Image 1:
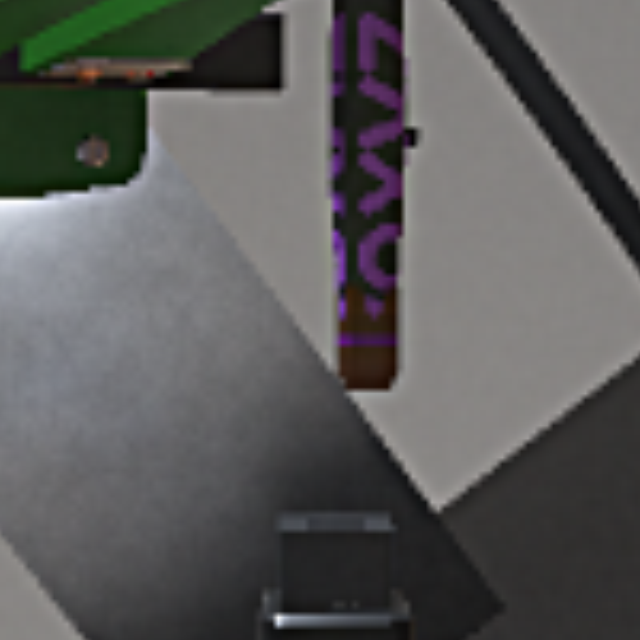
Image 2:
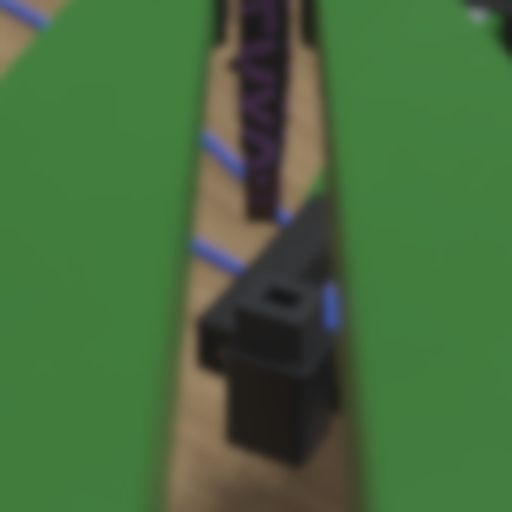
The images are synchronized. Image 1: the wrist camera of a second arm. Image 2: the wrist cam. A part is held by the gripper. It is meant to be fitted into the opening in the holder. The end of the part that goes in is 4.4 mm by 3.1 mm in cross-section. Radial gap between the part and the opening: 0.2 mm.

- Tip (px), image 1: [367, 389]
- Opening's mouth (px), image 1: [335, 523]
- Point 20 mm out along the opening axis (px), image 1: [335, 281]
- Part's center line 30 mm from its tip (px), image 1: [367, 24]
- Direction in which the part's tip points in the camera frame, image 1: [0.00, 0.97, 0.24]
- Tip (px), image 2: [262, 220]
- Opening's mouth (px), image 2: [281, 297]
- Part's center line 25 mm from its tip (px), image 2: [264, 33]
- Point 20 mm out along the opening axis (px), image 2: [284, 161]
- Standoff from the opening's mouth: 11 mm
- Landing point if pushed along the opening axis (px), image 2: [261, 293]
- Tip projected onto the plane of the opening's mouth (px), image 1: [366, 522]
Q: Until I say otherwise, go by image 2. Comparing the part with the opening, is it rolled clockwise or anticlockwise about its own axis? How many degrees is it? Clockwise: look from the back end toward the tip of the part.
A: Can't tell exactly from this view: somewhere between 16° clockwise and 39° anticlockwise. A closer look or another angle would help.
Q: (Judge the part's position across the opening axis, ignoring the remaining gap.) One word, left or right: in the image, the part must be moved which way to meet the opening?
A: right
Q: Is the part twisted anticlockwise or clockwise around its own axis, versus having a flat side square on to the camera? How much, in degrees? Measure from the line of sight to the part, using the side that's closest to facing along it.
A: Can't tell exactly from this view: somewhere between 49° clockwise and 6° anticlockwise. A closer look or another angle would help.
